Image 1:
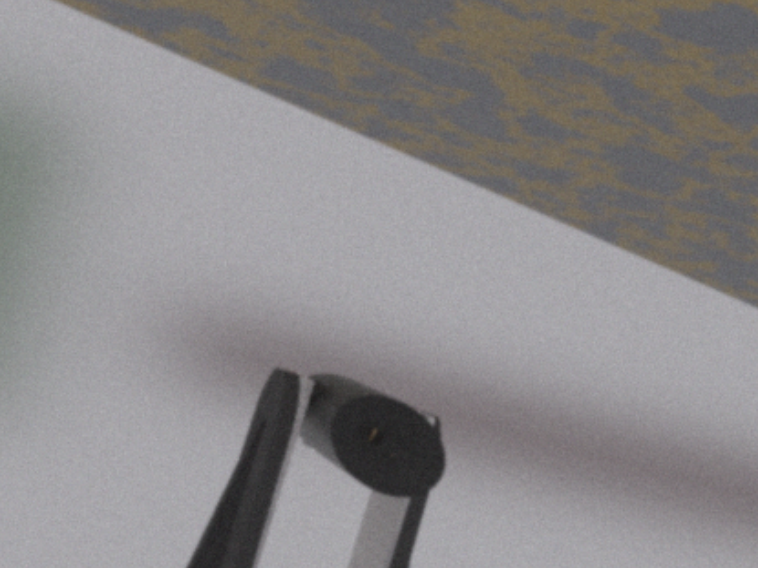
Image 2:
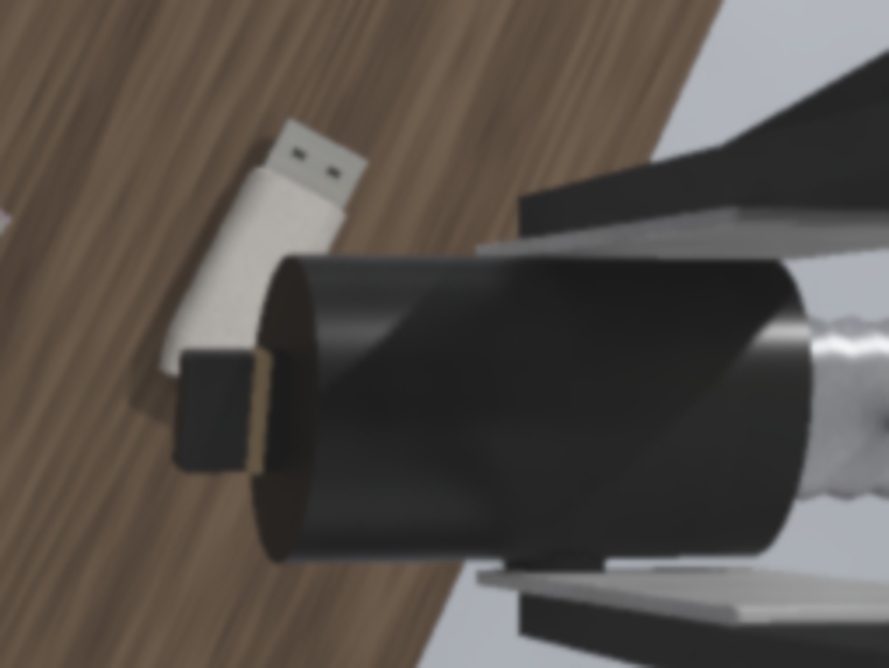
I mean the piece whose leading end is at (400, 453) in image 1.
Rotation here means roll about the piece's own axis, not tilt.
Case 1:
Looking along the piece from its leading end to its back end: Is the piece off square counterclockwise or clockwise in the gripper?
Clockwise
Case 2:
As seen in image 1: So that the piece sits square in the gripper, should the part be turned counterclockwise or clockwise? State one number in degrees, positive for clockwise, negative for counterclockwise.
-16
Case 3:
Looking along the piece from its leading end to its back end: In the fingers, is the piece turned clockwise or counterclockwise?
Clockwise
